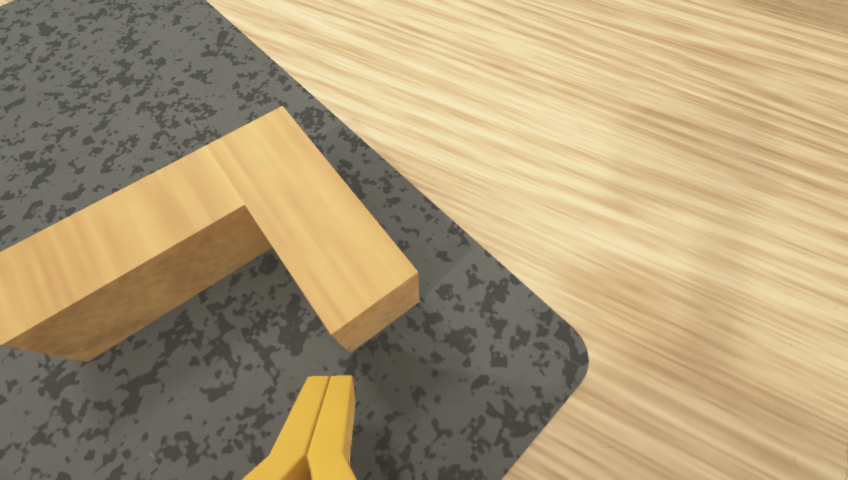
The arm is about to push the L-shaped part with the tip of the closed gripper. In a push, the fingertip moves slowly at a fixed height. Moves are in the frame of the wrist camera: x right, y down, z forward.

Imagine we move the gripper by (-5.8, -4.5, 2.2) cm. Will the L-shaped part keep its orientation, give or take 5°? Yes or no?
No

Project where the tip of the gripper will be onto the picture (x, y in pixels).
(179, 236)
